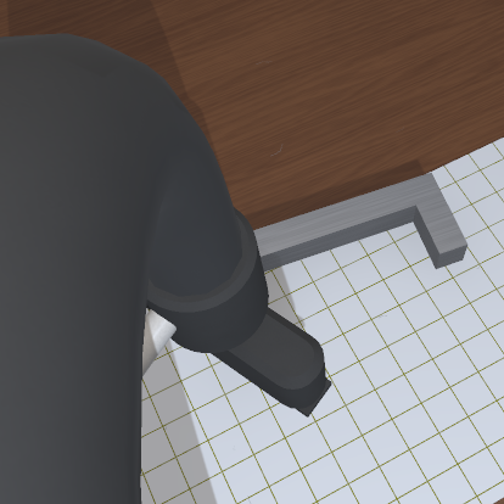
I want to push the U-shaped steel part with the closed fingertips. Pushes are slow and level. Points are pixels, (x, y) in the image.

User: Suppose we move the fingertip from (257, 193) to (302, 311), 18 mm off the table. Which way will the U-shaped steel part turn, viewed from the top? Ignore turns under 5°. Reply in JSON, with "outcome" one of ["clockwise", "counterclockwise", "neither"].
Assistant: {"outcome": "counterclockwise"}
